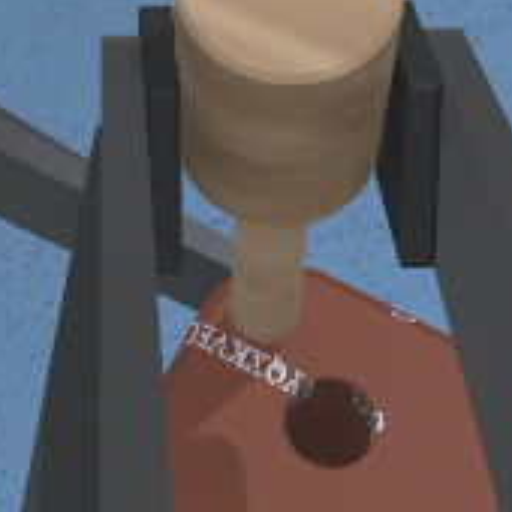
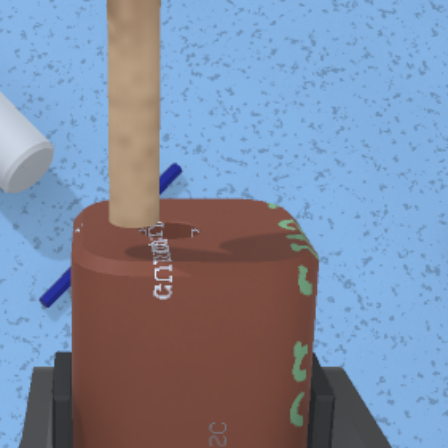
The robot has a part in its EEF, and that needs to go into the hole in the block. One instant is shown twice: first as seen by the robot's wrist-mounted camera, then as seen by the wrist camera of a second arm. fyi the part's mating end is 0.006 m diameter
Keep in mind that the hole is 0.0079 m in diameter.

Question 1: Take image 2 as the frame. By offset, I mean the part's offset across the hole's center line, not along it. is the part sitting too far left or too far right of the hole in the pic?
too far left

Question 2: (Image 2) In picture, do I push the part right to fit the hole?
Yes

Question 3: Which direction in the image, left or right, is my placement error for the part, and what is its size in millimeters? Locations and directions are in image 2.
Left, 4 mm

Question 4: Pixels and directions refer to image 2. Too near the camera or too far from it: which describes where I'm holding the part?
Too near the camera.

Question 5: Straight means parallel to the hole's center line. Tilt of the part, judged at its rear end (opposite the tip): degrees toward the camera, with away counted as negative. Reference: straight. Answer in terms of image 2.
2°

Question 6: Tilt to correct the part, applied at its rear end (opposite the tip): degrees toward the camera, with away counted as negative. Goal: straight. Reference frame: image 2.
-2°
